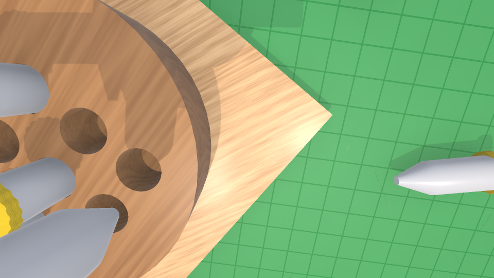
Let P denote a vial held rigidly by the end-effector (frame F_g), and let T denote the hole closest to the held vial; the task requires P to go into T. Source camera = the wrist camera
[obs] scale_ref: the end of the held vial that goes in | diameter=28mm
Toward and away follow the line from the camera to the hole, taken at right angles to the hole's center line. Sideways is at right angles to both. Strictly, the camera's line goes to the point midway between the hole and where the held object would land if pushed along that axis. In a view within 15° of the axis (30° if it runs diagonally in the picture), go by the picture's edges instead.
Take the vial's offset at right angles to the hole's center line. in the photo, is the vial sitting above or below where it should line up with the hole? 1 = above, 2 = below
2

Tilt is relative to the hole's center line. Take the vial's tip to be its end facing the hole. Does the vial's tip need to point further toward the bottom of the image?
No
